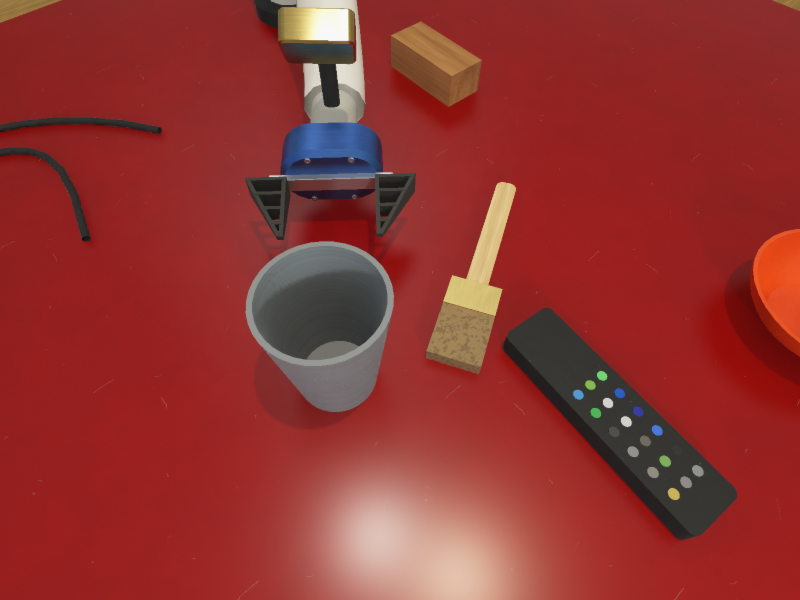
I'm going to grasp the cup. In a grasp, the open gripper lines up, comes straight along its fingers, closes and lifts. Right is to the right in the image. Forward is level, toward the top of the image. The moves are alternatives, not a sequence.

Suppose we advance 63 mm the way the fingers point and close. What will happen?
A finger catches its edge, and pushes it aside.

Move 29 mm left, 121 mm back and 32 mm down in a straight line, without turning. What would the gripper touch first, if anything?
The cup

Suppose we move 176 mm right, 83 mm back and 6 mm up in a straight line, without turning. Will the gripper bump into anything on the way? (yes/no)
no

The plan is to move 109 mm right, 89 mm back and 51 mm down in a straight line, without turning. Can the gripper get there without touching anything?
No.
